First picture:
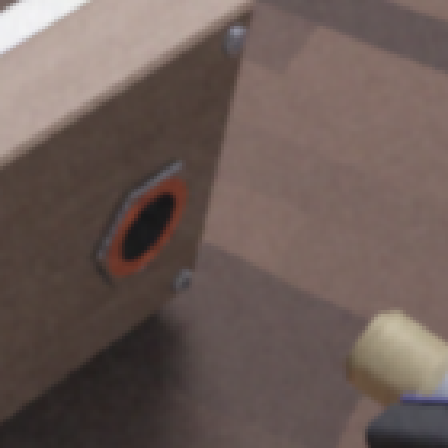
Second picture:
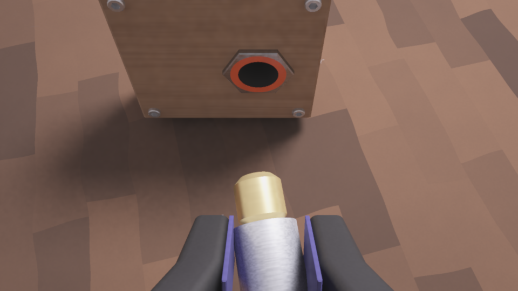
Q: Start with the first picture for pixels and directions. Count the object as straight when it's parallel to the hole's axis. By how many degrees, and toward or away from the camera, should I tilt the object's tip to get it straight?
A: 13.7 degrees, away from the camera.
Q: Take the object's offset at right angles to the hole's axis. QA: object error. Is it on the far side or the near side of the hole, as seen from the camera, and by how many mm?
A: Near side, 7 mm
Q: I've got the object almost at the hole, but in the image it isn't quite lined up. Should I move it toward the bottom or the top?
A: bottom
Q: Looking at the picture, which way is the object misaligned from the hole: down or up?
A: Up
